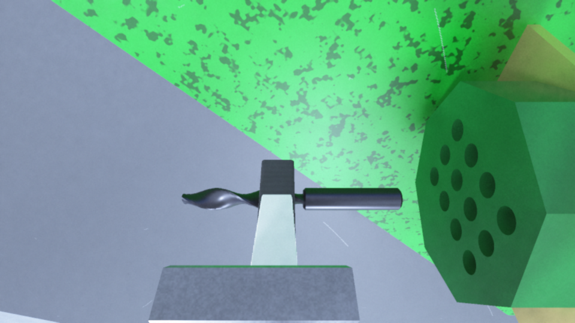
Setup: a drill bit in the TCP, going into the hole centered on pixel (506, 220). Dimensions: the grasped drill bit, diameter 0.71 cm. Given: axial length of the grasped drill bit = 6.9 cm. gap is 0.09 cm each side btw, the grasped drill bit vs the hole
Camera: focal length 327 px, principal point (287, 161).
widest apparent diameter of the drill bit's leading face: 18 px
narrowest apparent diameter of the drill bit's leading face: 6 px
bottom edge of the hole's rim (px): (507, 235)
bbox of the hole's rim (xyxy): [496, 205, 516, 235]
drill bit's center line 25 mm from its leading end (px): (321, 198)
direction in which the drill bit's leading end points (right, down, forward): [1.00, 0.00, 0.00]
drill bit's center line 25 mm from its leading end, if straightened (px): (321, 198)
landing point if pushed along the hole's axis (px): (495, 198)
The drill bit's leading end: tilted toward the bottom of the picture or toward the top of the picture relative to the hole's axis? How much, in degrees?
0 deg
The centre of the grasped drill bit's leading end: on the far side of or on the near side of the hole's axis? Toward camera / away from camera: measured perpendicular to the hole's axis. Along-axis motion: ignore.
far side
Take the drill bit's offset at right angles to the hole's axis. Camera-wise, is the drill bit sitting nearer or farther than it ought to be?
farther
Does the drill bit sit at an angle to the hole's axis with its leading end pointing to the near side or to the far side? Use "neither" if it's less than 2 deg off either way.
neither
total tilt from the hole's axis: 0 deg
